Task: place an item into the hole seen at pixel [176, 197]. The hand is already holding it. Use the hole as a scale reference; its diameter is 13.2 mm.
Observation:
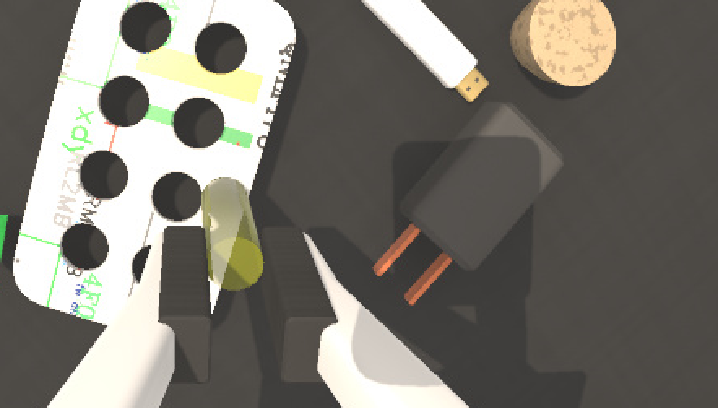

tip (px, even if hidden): (224, 197)
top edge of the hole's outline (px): (176, 172)
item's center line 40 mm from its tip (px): (234, 261)
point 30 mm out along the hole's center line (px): (166, 219)
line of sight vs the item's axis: 19°
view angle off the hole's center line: 10°
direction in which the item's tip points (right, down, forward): [-0.02, -0.35, 0.94]
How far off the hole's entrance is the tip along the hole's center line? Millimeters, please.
Unclear from nearly end-on: roughly 0 to 5 mm. A side view would settle it.
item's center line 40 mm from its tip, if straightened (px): (221, 229)
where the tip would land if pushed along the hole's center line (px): (224, 197)
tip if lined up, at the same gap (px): (176, 198)
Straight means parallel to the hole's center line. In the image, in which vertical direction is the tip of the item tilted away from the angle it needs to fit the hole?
Up
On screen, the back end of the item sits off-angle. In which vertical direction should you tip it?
Up
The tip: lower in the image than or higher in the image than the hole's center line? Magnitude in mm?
higher, 0.2 mm
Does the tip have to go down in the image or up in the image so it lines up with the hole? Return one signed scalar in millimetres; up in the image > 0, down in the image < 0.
-0.2
